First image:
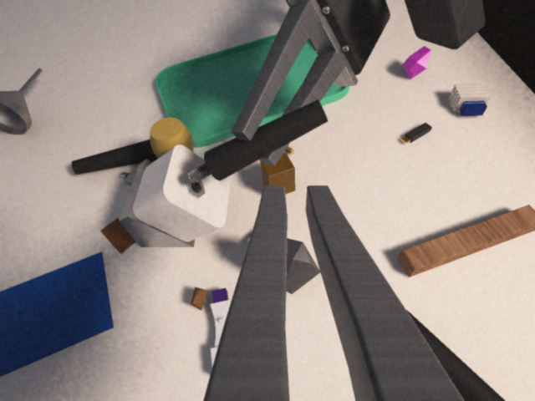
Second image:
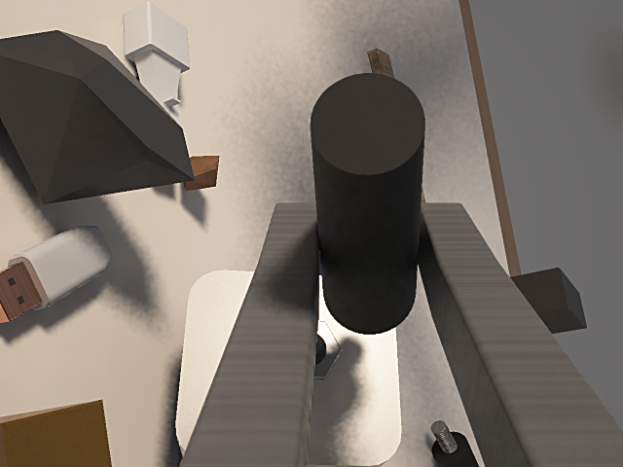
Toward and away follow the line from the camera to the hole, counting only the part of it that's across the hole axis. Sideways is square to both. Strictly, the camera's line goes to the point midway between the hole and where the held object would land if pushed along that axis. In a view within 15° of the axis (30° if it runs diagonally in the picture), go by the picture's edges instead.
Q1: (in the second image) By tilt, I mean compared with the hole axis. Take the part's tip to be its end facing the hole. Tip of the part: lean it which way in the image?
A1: Left
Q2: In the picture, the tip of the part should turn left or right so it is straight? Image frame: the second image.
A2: left
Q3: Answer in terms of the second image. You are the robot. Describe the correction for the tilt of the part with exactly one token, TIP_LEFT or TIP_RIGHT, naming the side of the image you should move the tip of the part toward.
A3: TIP_LEFT
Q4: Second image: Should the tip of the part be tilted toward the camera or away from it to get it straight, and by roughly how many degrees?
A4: Toward the camera, 12.7°
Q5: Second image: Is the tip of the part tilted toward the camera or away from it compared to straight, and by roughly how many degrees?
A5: Away from the camera, 12.7°
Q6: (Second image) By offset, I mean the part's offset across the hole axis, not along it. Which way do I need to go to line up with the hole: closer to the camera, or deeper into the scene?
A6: Closer to the camera.
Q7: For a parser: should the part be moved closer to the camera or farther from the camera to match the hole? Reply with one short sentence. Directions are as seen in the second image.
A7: It should be moved closer to the camera.
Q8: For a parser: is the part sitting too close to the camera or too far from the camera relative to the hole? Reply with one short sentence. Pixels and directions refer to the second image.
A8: It is too far from the camera.
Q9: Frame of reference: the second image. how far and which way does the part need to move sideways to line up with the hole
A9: 11.7 mm left
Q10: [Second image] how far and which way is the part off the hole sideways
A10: 11.7 mm right
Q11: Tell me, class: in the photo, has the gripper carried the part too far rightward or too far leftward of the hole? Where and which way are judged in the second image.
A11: It has carried it too far rightward.
